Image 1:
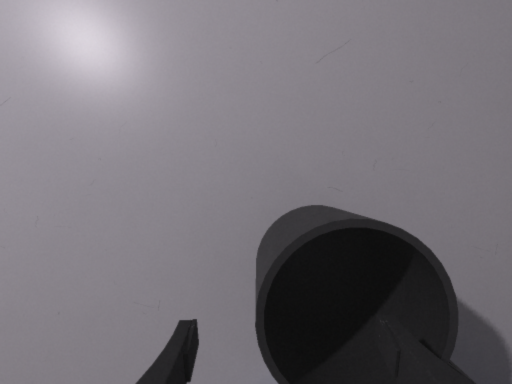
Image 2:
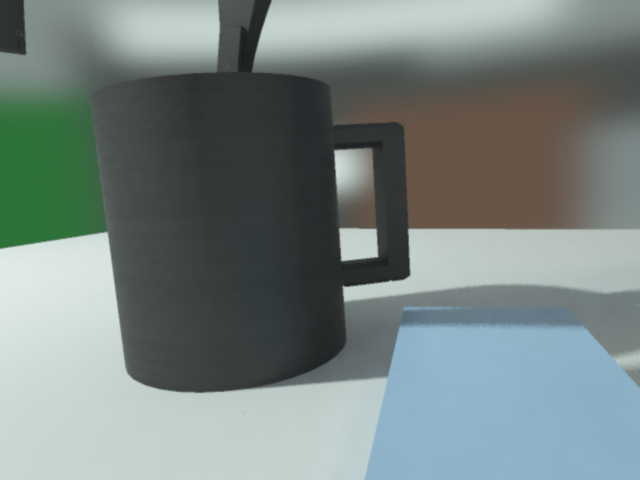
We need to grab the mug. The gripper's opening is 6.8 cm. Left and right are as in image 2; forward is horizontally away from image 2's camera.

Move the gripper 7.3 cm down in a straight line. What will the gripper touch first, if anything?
The mug
